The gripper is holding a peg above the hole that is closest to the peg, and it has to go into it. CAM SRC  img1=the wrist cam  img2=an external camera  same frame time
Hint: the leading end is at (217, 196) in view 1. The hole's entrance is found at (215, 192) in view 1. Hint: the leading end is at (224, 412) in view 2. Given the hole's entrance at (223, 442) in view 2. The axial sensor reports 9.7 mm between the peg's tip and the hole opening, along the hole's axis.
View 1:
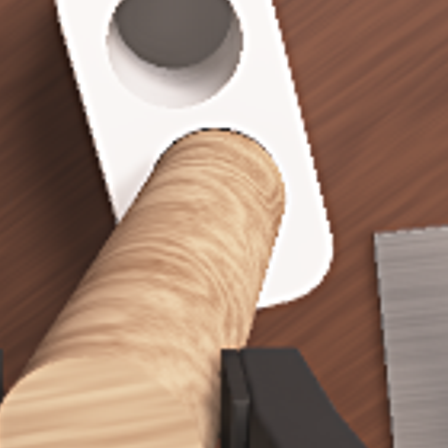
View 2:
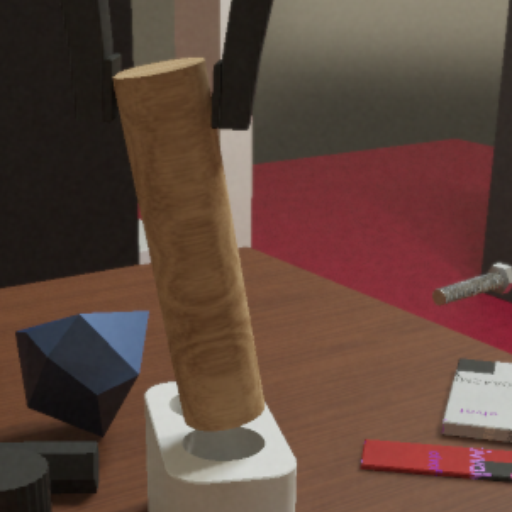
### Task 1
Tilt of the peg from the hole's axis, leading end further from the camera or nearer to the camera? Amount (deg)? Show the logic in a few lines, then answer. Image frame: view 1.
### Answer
Leading end at (217, 196)
50 mm back along its center line: (174, 289)
If it were straight, that would be at (229, 282)
The difference has a component of 1.2 px further from the camera
At about 6.03 px/mm, that's 1.2 / 6.03 = 0.2 mm
Its back end leans asin(0.2 / 50) = 0° that way
=> 0°

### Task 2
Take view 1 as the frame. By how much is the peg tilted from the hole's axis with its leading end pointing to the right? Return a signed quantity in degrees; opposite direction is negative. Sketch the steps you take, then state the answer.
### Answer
Leading end at (217, 196)
50 mm back along its center line: (174, 289)
If it were straight, that would be at (229, 282)
The difference has a component of 54.9 px to the left
At about 6.35 px/mm, that's 54.9 / 6.35 = 8.6 mm
Its back end leans asin(8.6 / 50) = 10° that way, so its leading end points to the right
=> 10

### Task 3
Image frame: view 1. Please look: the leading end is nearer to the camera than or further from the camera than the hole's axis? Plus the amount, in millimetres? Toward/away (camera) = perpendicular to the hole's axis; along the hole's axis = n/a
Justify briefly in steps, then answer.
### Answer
View 1: leading end at (217, 196), hole at (215, 192)
View 2: leading end at (224, 412), hole at (223, 442)
Let g be the gap along the axis, d the offset away from view 1's camera, and s the offset to the right in view 1
s ≈ 0.4 mm
In view 1 it looks 0.8 mm out along the axis: 0.27 g + 0.96 d = 0.8
In view 2 it looks 9.6 mm out along the axis: 0.9 g - 0.43 d + 0.02 s = 9.6
Solving: g = 9.7 mm, d = -1.9 mm
=> 1.9 mm nearer

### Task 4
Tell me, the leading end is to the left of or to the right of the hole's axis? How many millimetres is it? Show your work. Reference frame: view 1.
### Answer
Leading end at (217, 196), hole at (215, 192)
Gap along the axis ≈ 9.7 mm
Pushed straight in, it lands at (215, 182)
Its miss has a component of 1.8 px to the right
Scale that way ≈ 5.03 px/mm
Offset = 1.8 / 5.03 = 0.4 mm
=> 0.4 mm right
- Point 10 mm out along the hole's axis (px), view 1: (216, 206)
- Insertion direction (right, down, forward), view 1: [0.04, -0.22, 0.98]
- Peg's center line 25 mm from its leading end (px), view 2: (210, 340)
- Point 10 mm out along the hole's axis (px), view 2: (223, 413)
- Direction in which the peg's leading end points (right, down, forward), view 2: [0.17, 0.89, 0.42]
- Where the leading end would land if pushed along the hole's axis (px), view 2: (224, 439)

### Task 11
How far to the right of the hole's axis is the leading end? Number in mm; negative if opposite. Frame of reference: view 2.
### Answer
0.3

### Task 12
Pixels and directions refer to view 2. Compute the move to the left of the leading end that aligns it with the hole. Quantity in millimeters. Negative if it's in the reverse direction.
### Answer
0.3

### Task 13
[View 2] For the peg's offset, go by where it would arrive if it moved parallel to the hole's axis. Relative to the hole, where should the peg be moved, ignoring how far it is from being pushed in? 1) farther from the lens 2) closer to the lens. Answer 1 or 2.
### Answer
2

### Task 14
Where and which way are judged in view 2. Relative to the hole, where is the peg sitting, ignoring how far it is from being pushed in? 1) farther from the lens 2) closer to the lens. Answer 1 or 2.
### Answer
1
